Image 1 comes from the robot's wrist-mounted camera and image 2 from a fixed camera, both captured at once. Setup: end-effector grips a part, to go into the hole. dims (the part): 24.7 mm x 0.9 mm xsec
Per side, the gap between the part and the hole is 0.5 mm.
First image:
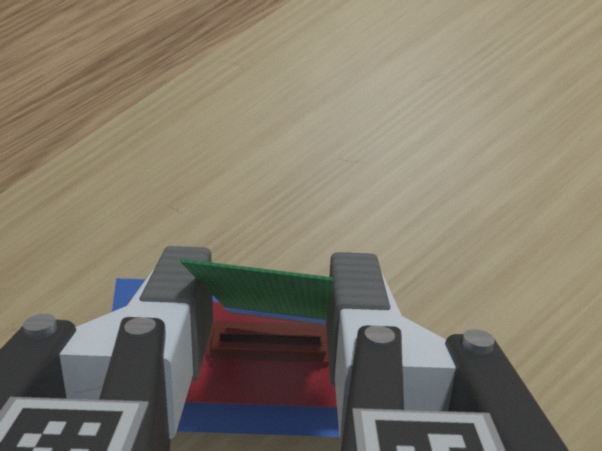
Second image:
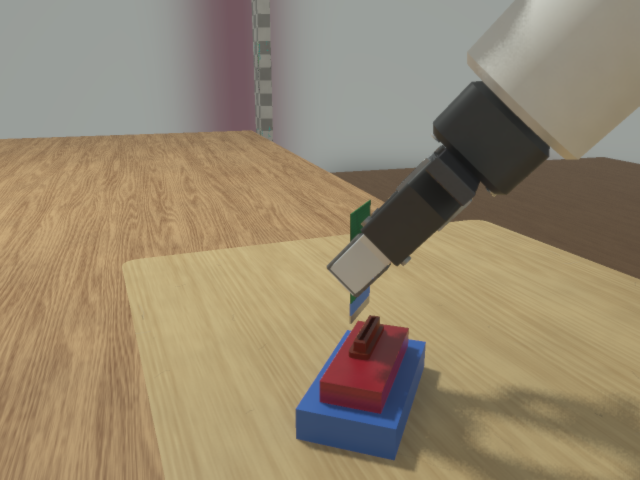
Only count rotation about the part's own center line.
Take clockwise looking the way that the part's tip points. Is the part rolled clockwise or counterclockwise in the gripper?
Clockwise
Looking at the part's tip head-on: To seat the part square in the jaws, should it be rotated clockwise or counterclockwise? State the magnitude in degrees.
6° clockwise
